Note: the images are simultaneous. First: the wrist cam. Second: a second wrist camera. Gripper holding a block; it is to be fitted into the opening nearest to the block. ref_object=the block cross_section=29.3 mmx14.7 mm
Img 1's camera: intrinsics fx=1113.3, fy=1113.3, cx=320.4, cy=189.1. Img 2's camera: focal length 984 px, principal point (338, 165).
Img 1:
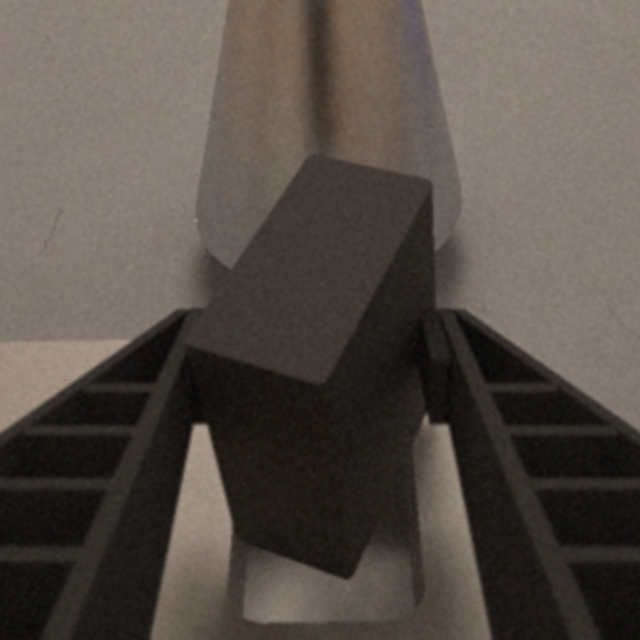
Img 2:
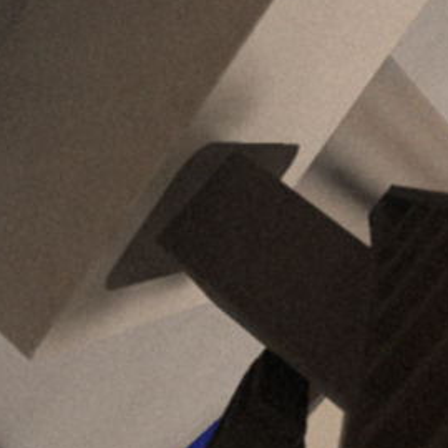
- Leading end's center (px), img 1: (341, 456)
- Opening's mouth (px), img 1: (325, 486)
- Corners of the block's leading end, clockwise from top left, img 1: (334, 352), (440, 382), (350, 582), (232, 538)
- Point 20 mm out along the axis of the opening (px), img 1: (321, 366)
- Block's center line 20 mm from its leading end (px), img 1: (328, 349)
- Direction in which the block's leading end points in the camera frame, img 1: [0.09, 0.74, 0.66]
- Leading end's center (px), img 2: (225, 233)
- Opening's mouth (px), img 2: (212, 210)
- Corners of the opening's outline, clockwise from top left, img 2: (198, 141), (306, 143), (223, 261), (93, 295)
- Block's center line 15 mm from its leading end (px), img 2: (311, 301)
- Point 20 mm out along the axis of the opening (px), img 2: (331, 309)
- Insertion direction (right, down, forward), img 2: [-0.76, -0.60, 0.22]
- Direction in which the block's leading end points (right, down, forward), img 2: [-0.76, -0.55, 0.34]
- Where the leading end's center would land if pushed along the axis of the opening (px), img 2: (212, 221)
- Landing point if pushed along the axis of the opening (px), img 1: (342, 470)
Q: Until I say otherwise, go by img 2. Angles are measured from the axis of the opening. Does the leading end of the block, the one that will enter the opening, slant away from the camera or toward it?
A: away
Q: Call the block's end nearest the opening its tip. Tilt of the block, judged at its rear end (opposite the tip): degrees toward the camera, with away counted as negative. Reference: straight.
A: 7°
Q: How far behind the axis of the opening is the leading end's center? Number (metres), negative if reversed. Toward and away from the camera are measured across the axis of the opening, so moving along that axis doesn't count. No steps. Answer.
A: 0.0030
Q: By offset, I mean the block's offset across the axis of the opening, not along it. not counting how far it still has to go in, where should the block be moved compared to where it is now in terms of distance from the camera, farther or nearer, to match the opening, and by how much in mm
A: nearer, 3.0 mm
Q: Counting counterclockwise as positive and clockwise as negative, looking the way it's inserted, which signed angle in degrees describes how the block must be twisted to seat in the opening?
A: 24°
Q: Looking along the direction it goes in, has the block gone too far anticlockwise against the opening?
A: No
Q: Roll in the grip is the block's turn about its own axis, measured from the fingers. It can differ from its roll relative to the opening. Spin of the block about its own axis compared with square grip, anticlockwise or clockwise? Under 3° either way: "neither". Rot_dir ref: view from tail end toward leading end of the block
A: Clockwise
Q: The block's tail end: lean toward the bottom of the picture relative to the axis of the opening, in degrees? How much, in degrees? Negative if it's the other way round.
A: -1
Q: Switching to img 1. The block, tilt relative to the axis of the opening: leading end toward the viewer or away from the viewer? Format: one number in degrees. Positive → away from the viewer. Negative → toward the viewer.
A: 6
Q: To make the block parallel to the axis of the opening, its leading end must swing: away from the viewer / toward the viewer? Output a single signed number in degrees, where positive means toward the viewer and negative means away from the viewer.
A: 6
